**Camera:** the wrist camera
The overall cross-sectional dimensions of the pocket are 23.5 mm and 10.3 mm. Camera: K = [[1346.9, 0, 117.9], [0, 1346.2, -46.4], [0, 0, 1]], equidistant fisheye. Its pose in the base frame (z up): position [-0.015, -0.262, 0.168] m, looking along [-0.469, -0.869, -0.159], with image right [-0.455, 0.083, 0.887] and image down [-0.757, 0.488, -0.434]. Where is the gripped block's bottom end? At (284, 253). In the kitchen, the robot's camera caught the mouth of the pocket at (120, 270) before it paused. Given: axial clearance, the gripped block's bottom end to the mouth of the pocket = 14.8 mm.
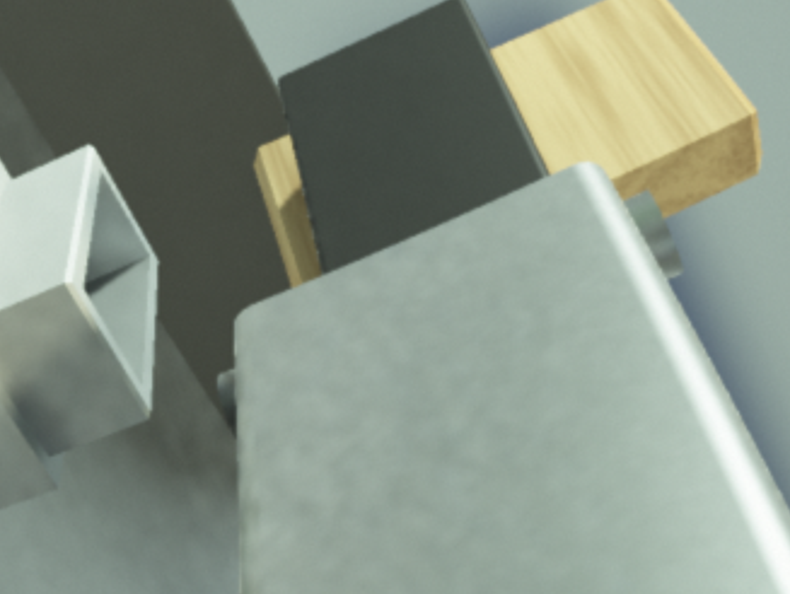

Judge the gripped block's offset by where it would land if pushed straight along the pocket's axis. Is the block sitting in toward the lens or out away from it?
in

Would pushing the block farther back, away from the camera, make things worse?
No

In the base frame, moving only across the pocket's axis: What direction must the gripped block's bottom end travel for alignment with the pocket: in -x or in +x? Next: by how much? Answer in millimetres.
-x, 0.3 mm

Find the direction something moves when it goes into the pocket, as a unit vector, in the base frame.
[0.00, 0.00, -1.00]

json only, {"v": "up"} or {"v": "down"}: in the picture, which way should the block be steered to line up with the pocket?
{"v": "up"}

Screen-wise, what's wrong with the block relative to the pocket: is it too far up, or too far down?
It's too far down on the screen.

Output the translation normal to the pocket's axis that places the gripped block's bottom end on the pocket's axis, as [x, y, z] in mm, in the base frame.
[-0.3, -6.8, 0.0]

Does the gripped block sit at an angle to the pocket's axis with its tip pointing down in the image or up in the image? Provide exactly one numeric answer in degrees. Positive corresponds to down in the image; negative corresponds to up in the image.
-2

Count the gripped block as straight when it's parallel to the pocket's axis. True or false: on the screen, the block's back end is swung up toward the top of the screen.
False

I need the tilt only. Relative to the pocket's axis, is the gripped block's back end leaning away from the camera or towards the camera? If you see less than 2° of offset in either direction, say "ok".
Away

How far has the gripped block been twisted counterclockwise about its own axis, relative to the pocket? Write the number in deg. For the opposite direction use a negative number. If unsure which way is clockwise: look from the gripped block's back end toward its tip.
17

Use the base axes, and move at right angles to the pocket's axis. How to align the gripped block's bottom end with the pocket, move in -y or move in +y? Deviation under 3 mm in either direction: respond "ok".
-y

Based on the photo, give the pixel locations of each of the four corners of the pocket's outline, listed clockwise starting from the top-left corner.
(100, 168), (150, 255), (142, 386), (82, 288)

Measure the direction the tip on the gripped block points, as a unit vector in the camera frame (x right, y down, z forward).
[-0.92, 0.39, 0.10]

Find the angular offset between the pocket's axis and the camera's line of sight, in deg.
75°

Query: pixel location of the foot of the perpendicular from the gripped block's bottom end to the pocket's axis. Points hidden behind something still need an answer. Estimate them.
(271, 203)

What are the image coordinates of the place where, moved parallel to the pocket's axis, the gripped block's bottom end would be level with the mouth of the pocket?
(124, 321)
